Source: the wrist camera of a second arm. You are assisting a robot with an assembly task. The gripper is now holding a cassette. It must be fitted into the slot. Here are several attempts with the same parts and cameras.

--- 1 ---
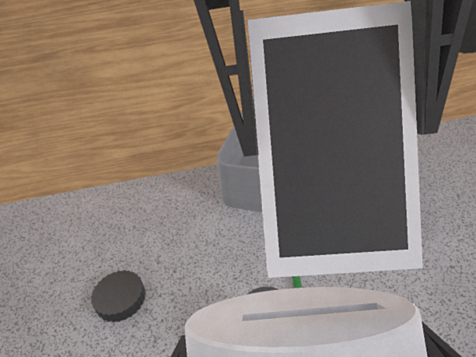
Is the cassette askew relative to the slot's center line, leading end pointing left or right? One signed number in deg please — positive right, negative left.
-4
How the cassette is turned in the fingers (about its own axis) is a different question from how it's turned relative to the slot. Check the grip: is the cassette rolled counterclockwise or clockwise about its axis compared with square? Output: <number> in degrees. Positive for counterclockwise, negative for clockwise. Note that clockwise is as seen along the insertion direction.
0
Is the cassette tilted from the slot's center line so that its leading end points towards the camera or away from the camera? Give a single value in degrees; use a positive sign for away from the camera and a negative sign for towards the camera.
11
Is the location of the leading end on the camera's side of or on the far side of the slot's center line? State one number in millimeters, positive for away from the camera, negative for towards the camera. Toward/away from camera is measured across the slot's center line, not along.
-7.3
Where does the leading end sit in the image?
(340, 269)
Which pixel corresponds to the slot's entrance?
(310, 311)
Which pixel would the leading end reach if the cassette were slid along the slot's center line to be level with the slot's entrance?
(347, 317)
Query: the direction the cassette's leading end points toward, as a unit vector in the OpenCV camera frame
[0.09, 0.99, 0.08]

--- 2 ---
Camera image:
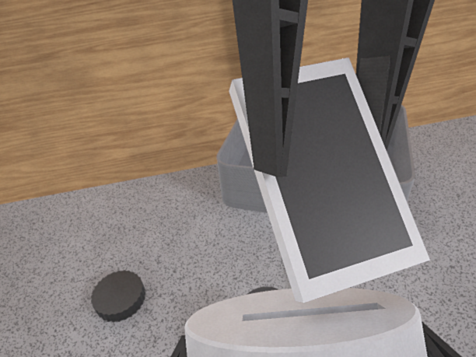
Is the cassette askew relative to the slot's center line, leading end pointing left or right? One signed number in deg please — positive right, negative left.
11
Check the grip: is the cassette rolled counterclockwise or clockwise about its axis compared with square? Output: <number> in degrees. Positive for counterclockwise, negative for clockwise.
-20
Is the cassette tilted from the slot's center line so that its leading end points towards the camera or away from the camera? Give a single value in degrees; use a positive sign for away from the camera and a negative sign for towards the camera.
-2
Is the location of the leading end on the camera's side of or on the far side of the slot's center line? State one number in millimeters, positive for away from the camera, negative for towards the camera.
-0.9
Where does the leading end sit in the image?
(363, 280)
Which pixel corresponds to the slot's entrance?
(310, 311)
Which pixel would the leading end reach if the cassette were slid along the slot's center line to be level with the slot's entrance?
(367, 310)
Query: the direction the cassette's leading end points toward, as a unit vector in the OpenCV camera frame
[0.28, 0.94, -0.20]
